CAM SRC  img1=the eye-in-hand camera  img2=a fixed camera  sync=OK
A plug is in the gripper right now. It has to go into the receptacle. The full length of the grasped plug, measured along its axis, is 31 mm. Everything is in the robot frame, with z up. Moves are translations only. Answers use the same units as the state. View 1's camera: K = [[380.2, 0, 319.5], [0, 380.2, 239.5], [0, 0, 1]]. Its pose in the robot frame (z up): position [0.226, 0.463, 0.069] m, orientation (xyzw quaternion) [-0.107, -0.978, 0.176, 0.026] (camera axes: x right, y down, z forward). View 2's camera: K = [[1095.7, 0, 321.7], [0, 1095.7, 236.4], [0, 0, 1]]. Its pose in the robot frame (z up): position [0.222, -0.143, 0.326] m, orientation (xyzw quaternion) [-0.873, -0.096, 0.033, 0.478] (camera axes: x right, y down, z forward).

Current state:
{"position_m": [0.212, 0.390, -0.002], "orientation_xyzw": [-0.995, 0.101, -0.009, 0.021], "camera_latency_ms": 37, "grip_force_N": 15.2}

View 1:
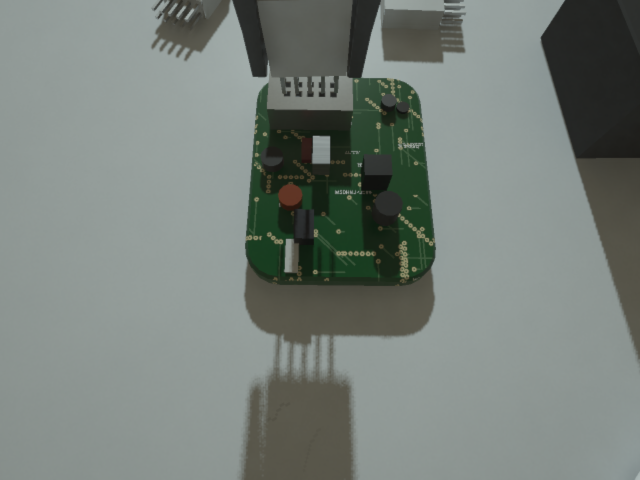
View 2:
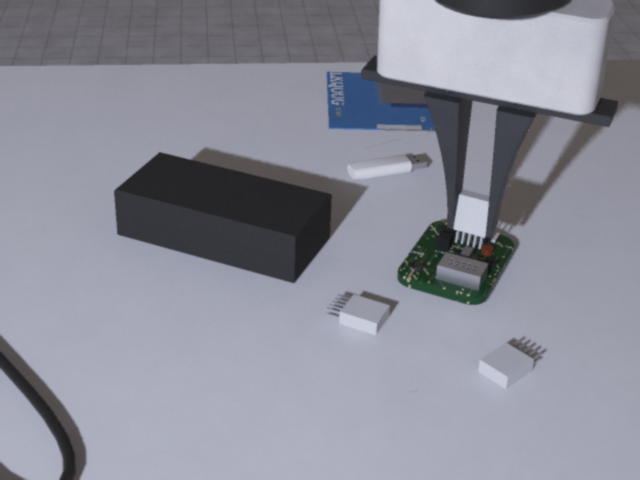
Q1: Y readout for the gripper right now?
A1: 0.390
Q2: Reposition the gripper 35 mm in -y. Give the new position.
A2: [0.212, 0.355, -0.002]
